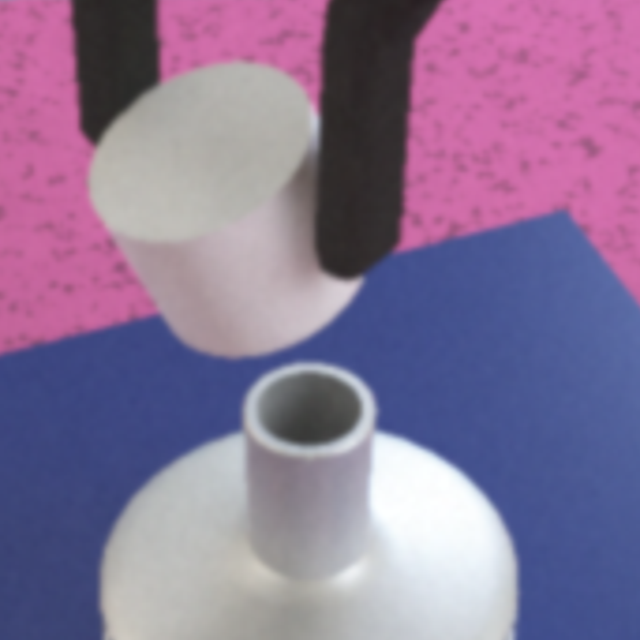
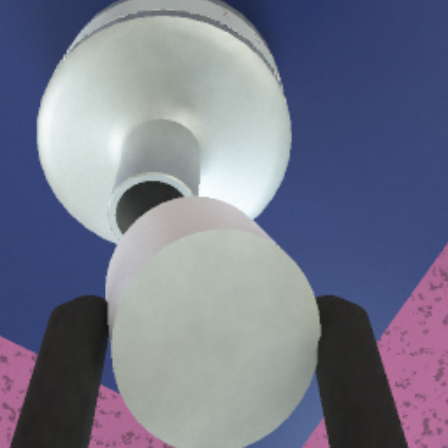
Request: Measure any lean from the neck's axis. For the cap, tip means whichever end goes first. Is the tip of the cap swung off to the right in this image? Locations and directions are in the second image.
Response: No.
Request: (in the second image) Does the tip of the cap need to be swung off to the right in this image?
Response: Yes.
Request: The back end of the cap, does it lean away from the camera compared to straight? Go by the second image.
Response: No
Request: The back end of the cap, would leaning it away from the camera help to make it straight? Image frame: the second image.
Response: Yes
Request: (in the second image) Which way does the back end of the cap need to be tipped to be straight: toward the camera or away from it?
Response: The back end needs to be tipped away from the camera.
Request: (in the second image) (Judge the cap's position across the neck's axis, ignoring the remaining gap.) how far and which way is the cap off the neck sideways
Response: 4.6 mm right
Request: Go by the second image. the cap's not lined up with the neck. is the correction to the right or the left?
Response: to the left
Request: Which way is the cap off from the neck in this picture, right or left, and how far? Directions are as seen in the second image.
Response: Right, 4.6 mm
